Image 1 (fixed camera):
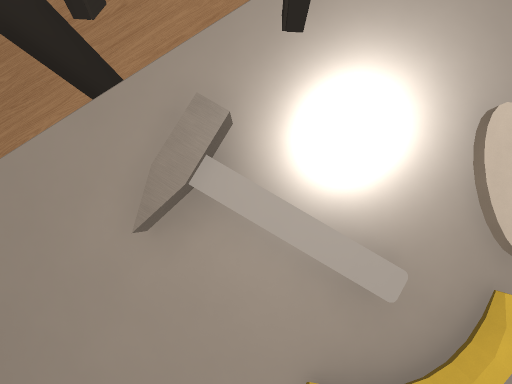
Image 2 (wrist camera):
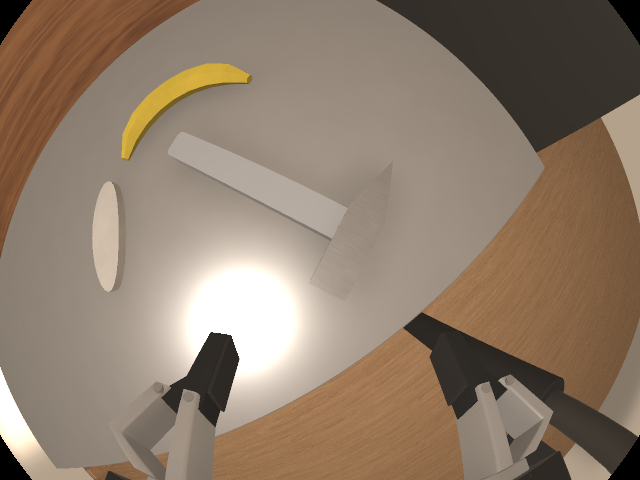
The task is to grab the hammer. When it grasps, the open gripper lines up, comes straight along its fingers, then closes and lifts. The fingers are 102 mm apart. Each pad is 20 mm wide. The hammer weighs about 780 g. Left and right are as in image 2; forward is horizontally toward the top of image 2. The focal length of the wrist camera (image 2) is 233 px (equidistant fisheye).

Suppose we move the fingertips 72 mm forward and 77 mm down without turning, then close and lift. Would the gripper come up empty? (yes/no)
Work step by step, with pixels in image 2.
Open fingertips: (268, 226) and (392, 228)
Their height above the table: 21 mm
Way in: clear.
The fingers overlap it by 17 mm from their tips.
They meet a corner or a slope.
That's too steep for friction to hold.
Answer: yes

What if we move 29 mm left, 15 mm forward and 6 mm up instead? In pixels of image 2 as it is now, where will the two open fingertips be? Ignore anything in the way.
(178, 316) and (387, 327)

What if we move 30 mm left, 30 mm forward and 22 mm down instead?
(201, 282) and (373, 288)
